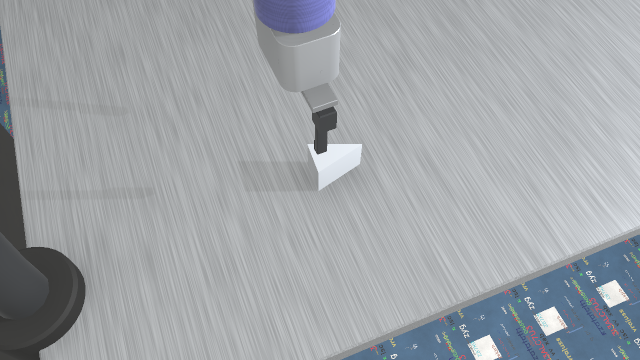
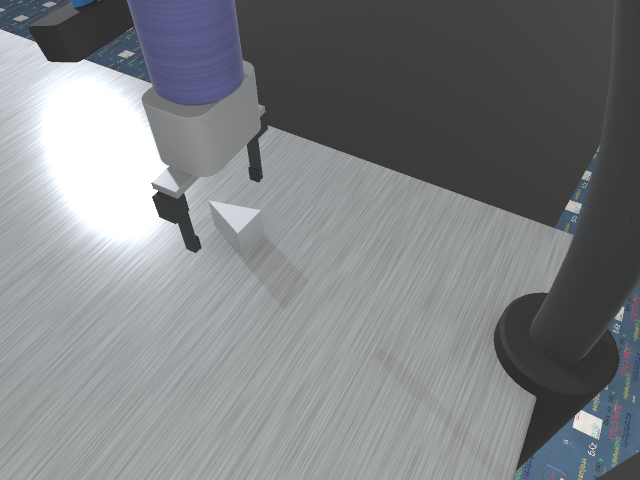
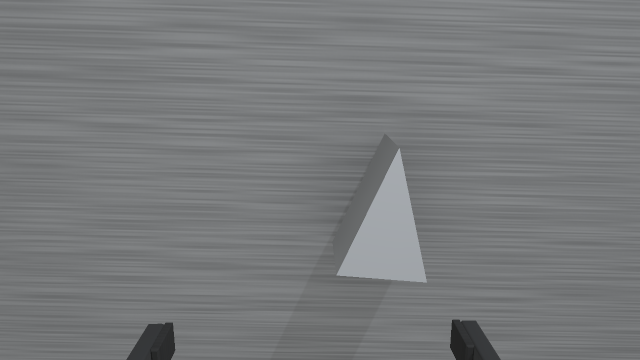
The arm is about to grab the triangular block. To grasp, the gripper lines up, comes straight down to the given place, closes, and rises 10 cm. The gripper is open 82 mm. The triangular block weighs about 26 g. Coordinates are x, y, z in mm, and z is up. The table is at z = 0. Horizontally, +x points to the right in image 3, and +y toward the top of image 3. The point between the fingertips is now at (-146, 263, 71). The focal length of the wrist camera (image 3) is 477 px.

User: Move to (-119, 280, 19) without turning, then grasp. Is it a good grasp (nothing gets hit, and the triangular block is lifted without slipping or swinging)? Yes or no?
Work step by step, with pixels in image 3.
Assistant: Open fingertips: (275, 224) and (482, 222)
Their height above the table: 19 mm
Way in: clear.
The fingers overlap it by 15 mm from their tips.
Width at the pads: 25 mm
Once gripped, the pads press on it about 20° from head-on.
Weight: about 26 g
Center of mass: (380, 221), 1 mm horizontally from the middle of where it's gripped
The pads can hold that.
Answer: Yes

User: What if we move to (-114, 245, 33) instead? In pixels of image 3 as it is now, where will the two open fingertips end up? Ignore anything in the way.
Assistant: (289, 322) and (502, 320)

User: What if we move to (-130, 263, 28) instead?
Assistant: (248, 272) and (459, 270)

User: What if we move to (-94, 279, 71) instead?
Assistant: (349, 285) and (629, 282)
